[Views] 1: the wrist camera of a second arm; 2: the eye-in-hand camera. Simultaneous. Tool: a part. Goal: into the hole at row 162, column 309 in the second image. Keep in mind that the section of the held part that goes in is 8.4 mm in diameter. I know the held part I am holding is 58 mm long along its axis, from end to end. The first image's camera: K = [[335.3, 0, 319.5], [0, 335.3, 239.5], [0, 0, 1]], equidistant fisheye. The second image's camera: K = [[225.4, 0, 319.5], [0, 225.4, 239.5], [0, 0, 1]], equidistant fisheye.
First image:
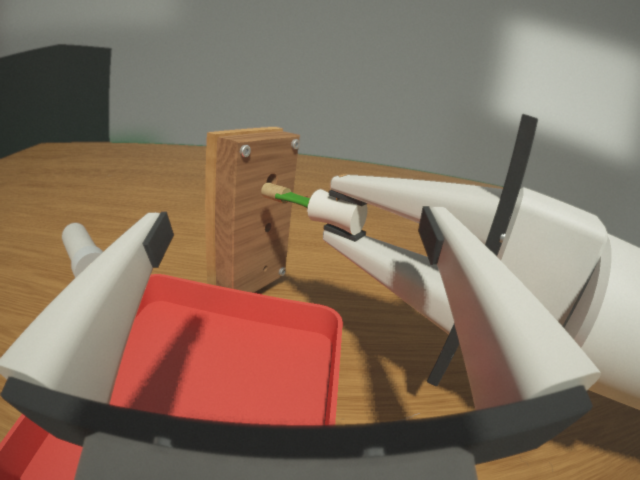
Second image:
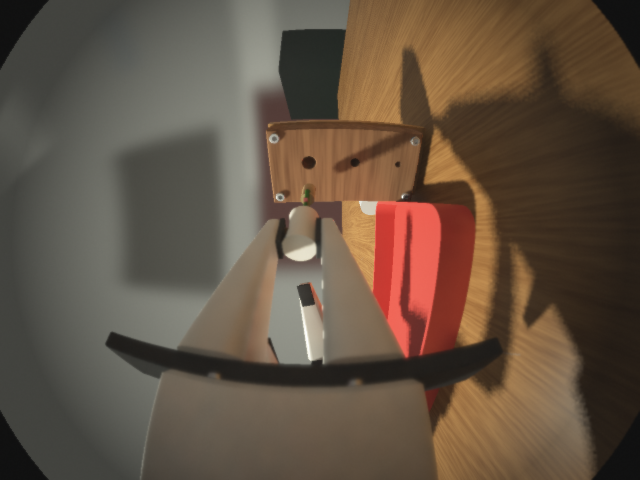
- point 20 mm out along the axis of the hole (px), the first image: [298, 190]

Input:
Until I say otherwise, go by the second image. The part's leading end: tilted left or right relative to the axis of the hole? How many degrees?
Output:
3° right

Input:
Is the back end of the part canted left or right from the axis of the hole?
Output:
left
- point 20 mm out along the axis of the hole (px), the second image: [308, 173]
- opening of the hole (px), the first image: [271, 181]

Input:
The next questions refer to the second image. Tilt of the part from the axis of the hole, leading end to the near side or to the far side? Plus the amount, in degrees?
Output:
1° to the near side
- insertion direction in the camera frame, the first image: [-0.82, -0.34, 0.46]
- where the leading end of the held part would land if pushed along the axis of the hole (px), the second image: [309, 182]
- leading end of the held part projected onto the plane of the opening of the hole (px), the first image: [254, 185]
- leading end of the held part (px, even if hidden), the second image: [309, 188]
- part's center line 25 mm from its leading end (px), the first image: [302, 200]

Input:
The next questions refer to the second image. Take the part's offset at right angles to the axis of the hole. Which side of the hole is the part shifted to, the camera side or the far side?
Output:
The far side, 14.7 mm.

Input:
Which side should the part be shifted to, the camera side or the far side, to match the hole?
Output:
The camera side, 14.7 mm.
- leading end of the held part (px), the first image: [266, 190]

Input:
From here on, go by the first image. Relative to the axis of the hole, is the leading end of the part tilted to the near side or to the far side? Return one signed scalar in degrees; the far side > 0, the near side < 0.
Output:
2

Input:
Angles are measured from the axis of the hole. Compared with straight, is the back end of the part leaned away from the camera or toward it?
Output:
Toward the camera
